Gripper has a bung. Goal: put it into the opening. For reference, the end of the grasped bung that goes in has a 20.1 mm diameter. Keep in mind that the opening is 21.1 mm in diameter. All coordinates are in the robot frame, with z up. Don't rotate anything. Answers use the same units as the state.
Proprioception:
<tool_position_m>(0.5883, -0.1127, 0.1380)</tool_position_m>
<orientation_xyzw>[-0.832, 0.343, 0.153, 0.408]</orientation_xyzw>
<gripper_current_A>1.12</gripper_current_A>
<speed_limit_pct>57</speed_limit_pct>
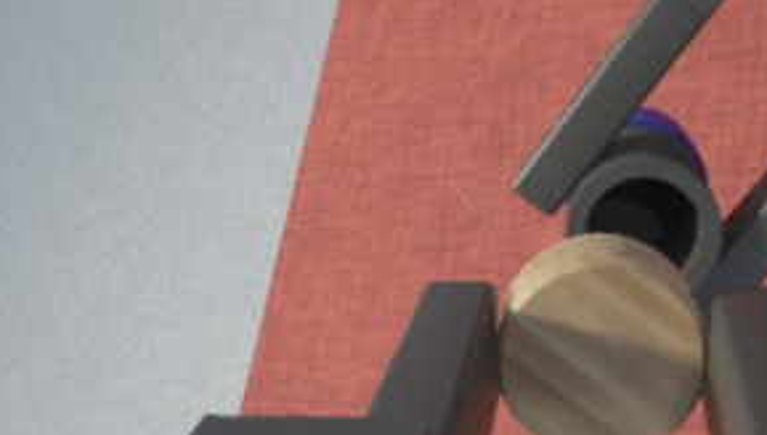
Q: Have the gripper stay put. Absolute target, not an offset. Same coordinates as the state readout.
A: (0.5883, -0.1127, 0.1380)
